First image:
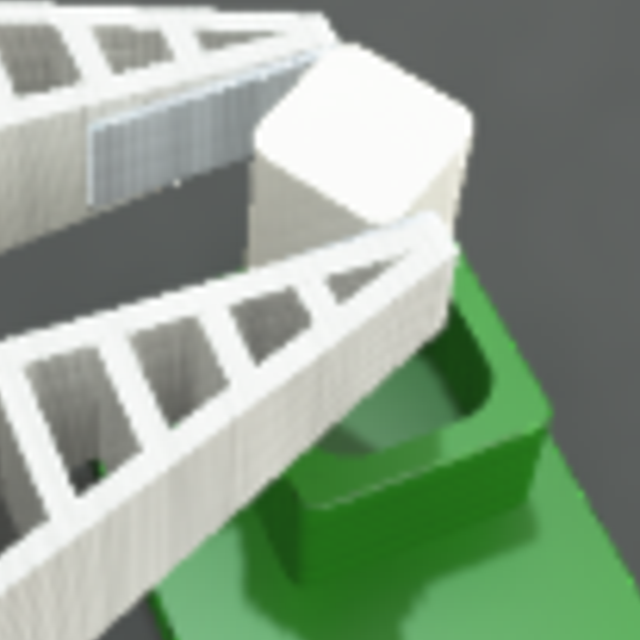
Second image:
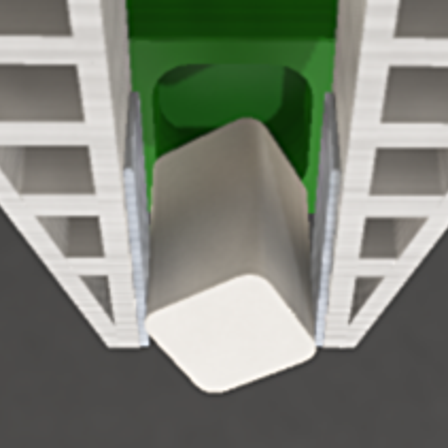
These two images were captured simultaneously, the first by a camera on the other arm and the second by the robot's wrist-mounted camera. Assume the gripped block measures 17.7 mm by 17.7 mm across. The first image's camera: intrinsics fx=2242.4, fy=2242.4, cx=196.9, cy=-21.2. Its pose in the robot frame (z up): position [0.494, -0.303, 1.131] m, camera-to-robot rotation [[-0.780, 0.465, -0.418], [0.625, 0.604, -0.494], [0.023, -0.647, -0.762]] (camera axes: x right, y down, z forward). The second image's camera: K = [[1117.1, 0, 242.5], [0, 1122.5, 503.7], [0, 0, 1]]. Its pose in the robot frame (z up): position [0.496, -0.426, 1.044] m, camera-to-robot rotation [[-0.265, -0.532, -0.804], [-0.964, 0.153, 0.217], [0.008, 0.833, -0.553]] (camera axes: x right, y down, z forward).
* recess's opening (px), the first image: (372, 351)
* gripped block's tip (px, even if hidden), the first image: (343, 286)
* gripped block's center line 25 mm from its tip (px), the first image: (360, 156)
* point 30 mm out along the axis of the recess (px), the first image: (395, 208)
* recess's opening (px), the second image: (232, 133)
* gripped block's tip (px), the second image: (230, 182)
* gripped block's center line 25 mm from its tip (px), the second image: (231, 311)
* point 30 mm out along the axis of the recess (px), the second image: (233, 271)
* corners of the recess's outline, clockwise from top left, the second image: (149, 63), (315, 64), (306, 195), (158, 195)
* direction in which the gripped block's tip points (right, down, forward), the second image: [-0.01, -0.83, 0.55]
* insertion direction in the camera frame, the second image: [-0.01, -0.83, 0.55]
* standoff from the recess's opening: 18 mm
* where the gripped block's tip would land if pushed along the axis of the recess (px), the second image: (230, 103)
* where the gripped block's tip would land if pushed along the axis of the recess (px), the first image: (332, 368)

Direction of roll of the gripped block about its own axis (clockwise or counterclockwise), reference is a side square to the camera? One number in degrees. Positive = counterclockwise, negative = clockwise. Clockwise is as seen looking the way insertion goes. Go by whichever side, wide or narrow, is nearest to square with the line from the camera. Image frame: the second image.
30

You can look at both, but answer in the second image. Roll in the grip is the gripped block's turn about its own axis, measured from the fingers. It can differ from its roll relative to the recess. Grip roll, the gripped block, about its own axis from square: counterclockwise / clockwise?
counterclockwise

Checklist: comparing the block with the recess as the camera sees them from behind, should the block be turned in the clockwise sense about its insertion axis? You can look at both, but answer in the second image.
Yes

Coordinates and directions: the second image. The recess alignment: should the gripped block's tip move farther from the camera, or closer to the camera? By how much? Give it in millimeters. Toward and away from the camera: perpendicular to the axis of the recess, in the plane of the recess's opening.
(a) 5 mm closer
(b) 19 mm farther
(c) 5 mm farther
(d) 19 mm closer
c

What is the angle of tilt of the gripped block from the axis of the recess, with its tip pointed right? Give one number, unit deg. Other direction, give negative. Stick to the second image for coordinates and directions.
0

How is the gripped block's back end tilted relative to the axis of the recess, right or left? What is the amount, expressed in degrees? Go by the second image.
0°
